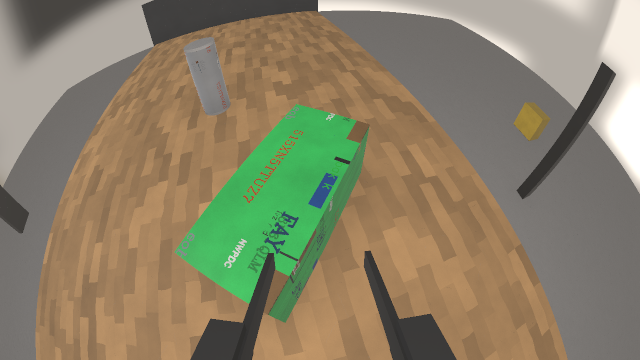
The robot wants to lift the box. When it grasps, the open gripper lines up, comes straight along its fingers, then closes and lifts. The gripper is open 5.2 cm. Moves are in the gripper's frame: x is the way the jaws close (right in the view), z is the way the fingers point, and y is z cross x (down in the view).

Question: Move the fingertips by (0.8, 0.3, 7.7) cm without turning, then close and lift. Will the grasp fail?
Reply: Yes.
